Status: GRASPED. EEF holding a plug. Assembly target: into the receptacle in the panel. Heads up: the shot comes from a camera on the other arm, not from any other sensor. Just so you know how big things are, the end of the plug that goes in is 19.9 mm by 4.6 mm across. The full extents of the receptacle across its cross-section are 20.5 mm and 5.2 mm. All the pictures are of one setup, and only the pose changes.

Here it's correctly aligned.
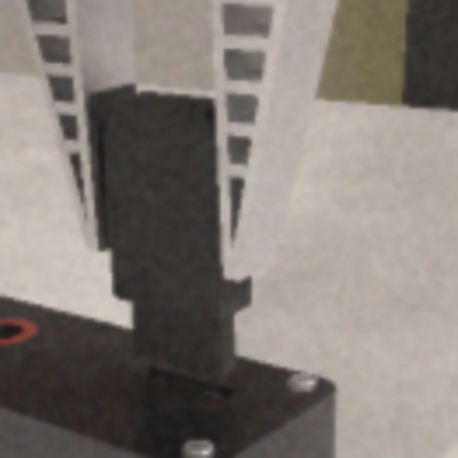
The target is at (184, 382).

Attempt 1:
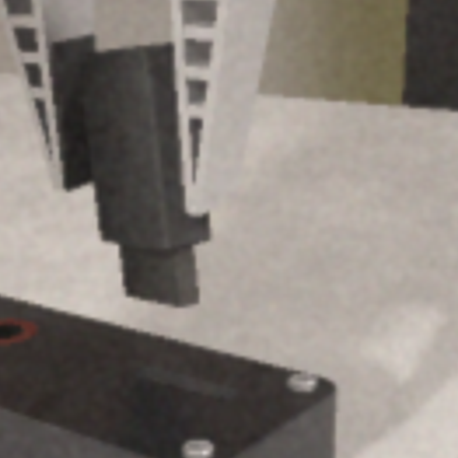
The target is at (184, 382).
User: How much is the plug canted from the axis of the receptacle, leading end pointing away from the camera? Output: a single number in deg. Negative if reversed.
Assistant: -8.3

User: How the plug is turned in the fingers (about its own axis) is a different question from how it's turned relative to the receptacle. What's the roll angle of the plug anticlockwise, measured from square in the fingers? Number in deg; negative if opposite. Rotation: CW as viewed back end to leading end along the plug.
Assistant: -18.0

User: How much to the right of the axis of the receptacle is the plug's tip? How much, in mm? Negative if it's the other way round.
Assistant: -3.6

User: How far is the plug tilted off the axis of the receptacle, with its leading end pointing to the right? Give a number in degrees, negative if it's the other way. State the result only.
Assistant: +4.0

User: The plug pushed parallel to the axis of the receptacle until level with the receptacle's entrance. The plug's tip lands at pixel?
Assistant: (163, 349)

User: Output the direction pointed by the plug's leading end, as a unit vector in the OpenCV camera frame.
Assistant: [0.11, 0.95, 0.29]

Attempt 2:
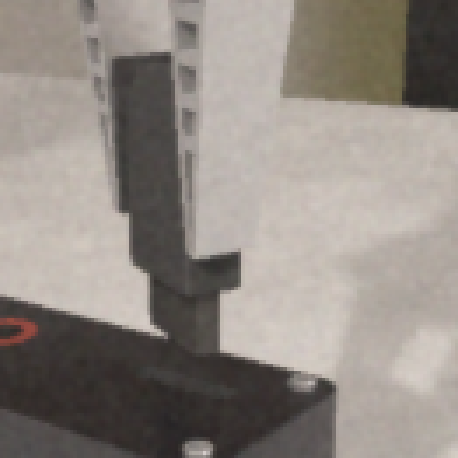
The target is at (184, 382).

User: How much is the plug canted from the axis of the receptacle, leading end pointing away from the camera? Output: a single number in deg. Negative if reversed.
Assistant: -3.1

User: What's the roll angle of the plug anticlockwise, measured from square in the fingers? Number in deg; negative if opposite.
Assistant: -0.1

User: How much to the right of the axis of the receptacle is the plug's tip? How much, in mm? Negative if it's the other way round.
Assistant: +0.1

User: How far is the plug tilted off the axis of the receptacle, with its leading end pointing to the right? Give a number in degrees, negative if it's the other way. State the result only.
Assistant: -1.8

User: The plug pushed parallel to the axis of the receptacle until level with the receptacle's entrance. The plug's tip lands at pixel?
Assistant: (185, 382)

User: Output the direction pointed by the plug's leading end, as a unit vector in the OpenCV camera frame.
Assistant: [0.00, 0.93, 0.38]

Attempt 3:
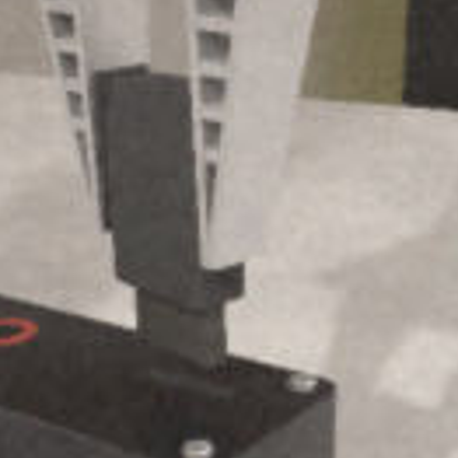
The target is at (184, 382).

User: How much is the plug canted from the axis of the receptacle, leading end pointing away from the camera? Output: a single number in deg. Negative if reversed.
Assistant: 0.0

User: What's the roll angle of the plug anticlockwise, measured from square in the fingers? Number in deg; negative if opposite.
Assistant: 0.0

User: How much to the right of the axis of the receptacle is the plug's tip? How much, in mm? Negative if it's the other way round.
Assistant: -0.4

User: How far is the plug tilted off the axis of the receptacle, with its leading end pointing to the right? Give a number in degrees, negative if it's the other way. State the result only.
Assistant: 0.0

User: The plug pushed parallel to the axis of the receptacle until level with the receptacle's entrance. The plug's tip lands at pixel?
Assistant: (182, 388)

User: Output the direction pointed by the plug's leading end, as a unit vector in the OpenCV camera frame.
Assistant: [0.03, 0.90, 0.43]

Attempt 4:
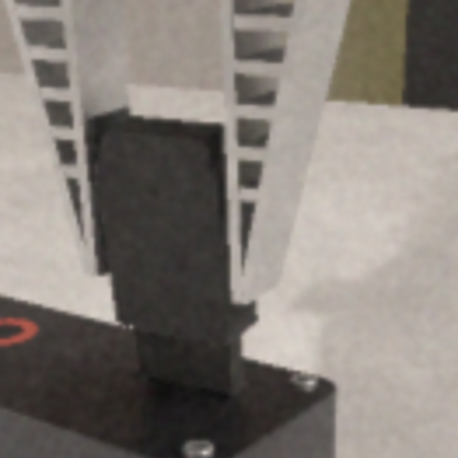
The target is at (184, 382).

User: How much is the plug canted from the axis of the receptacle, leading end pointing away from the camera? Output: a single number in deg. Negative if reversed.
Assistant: +4.6

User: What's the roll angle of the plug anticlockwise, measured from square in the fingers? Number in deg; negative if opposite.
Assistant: -0.4

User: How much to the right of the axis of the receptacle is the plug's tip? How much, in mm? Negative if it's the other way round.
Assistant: +1.4

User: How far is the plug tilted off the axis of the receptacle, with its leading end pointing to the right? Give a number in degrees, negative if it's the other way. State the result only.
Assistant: +3.6

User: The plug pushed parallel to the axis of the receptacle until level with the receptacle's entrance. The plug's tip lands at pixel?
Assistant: (192, 385)

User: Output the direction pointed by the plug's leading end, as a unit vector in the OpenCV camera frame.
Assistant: [0.10, 0.86, 0.49]

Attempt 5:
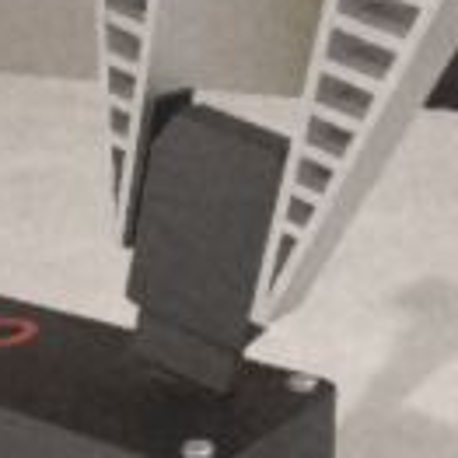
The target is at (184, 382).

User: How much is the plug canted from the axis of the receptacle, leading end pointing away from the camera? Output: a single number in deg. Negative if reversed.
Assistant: +10.4

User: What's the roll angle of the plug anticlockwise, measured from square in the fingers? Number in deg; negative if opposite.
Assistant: +8.2

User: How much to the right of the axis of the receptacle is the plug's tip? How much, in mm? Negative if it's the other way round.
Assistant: -0.2

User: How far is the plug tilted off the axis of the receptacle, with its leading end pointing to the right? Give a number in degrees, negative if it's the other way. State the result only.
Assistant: -12.4

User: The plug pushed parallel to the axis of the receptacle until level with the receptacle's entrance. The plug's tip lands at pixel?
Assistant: (183, 383)

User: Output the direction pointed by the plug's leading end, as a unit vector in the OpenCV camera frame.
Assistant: [-0.18, 0.80, 0.57]

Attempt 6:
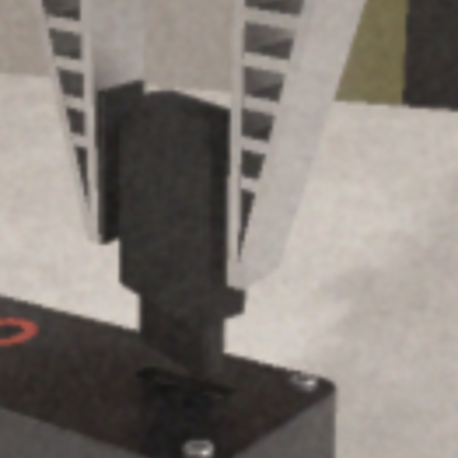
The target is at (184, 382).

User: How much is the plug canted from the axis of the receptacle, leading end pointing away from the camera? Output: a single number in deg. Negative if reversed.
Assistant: +4.1

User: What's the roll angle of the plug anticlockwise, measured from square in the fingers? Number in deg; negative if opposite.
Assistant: -13.6

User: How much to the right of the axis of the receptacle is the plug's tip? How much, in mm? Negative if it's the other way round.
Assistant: -0.7

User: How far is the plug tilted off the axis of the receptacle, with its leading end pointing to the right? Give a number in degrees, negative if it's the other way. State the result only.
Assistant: -3.2

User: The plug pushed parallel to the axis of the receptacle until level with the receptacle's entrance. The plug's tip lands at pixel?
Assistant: (180, 373)

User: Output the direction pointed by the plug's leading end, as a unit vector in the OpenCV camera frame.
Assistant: [-0.02, 0.87, 0.49]

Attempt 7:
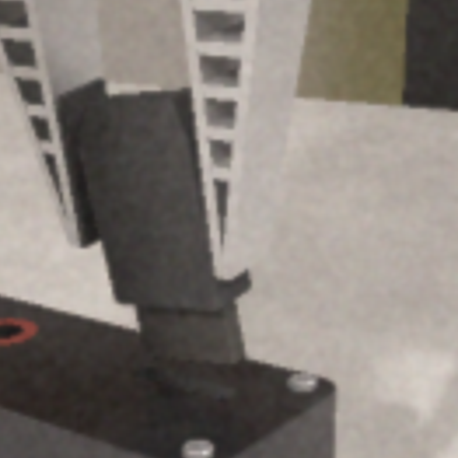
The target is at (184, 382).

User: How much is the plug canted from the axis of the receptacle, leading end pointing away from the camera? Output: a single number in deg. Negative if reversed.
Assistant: -1.6

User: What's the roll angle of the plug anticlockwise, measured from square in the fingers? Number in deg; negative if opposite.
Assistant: +0.3

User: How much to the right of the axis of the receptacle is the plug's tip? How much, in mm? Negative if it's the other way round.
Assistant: +2.0

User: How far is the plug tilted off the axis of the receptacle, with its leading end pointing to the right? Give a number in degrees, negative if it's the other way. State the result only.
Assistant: +9.3

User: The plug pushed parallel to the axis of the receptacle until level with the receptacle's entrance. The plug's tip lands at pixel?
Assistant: (195, 384)

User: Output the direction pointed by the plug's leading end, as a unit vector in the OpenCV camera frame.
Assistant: [0.20, 0.90, 0.39]
